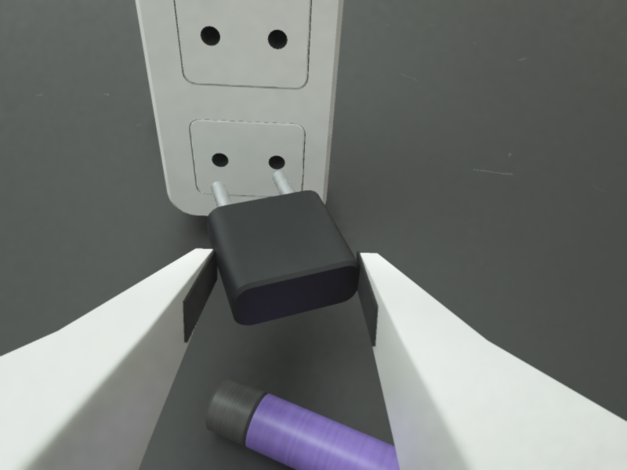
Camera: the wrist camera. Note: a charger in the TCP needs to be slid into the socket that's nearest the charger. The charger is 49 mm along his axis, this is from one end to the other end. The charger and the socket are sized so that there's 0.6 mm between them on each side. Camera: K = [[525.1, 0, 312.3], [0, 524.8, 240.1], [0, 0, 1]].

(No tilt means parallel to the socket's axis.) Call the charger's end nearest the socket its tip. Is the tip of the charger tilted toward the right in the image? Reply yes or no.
no

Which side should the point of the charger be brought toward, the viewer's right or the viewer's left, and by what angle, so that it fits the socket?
The viewer's right, 19°

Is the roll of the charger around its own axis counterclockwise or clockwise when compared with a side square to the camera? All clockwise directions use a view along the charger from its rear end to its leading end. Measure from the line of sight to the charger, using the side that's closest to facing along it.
clockwise

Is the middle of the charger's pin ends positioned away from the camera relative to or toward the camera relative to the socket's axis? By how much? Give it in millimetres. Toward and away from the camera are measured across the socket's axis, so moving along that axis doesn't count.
toward, 5.0 mm

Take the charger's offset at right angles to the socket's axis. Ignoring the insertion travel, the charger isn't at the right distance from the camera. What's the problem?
It's too close to the camera.
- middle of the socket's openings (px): (248, 161)
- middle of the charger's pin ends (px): (248, 180)
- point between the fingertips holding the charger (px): (286, 265)
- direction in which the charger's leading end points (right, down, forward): [-0.33, -0.65, 0.69]
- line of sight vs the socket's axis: 34°
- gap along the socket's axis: 17.8 mm
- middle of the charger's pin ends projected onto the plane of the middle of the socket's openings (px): (253, 149)
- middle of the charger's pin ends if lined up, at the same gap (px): (243, 193)
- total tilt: 20°
